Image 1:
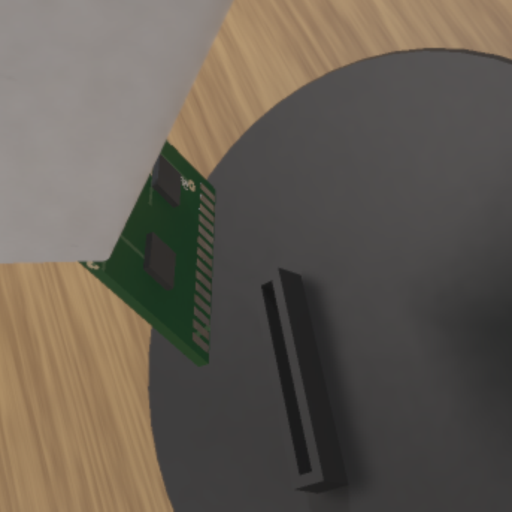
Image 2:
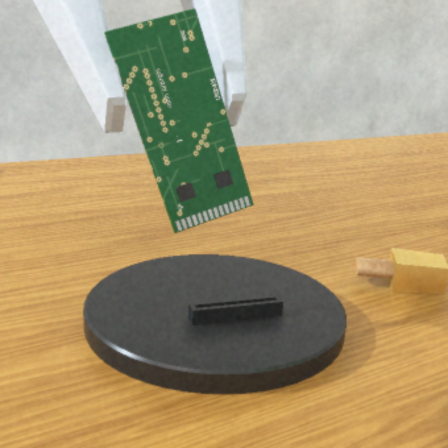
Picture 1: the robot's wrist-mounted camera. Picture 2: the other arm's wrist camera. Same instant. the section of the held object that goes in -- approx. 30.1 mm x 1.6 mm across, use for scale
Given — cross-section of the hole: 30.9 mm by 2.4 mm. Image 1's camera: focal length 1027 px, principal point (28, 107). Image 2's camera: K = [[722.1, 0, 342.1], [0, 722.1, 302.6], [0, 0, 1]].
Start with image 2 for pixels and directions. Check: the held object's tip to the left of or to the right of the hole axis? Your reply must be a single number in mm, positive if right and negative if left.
-9.7
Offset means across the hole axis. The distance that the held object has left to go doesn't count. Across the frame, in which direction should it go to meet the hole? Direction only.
right
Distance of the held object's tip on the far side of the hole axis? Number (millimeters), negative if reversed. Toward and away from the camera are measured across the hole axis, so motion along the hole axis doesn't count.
+8.5
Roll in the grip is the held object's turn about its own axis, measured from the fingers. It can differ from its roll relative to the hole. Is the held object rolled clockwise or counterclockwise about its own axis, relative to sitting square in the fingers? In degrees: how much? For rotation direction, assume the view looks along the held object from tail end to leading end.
Clockwise, 1°
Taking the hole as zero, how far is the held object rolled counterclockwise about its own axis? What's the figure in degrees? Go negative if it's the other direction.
0
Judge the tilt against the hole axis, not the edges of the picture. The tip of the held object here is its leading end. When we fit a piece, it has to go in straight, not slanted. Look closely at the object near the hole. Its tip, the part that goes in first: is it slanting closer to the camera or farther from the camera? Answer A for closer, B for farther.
A
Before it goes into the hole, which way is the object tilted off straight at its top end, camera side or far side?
Far side
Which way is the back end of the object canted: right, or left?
It's canted left.
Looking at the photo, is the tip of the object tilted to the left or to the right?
To the right.
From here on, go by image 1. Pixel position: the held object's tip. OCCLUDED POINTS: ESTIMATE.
(208, 272)
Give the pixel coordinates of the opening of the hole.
(285, 373)
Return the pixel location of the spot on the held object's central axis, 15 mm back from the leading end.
(144, 212)
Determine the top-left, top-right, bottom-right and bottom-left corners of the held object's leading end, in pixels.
(207, 194), (216, 190), (209, 364), (199, 367)
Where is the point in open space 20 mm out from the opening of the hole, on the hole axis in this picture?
(198, 351)
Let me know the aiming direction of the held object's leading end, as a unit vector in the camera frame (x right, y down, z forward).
[0.65, 0.61, 0.45]
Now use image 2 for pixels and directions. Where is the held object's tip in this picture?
(214, 218)
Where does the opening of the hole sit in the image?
(237, 302)
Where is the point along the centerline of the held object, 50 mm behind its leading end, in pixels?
(168, 76)
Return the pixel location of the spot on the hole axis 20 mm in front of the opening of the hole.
(240, 251)
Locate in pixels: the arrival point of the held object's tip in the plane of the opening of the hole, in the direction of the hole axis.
(211, 290)
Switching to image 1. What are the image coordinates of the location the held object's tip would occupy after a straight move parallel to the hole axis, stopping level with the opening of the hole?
(333, 311)
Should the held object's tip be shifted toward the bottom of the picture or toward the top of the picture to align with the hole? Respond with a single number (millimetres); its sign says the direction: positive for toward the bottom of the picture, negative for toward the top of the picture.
+11.2
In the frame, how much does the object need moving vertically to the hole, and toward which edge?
11.2 mm, toward the bottom edge
